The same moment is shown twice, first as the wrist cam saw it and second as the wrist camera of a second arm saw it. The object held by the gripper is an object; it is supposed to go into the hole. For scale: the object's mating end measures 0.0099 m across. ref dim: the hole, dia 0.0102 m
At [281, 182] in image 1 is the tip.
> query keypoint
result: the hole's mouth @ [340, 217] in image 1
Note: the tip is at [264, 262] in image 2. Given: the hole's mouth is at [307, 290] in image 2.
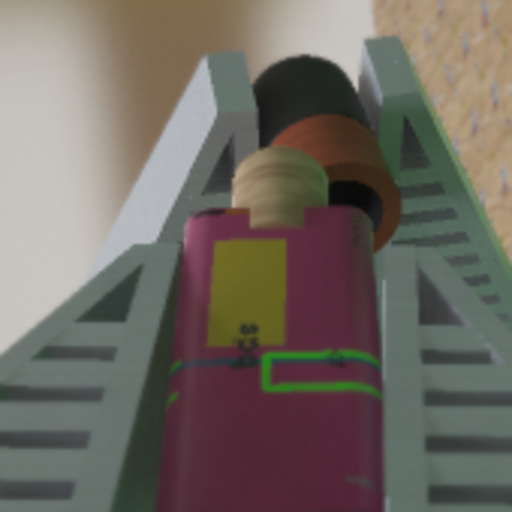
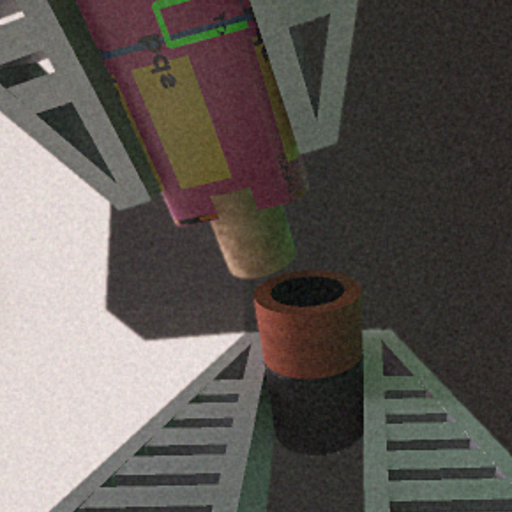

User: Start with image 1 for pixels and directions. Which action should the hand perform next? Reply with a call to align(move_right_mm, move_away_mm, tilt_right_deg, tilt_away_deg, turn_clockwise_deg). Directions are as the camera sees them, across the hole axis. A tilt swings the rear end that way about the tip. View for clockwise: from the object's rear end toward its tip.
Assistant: align(4.9, 8.3, 12, -1, 0)
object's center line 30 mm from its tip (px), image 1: [277, 410]
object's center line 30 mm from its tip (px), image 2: [173, 10]
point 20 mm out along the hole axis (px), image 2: [292, 126]
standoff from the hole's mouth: 1.6 mm
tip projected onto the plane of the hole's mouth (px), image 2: [265, 272]
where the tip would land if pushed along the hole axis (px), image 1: [278, 174]
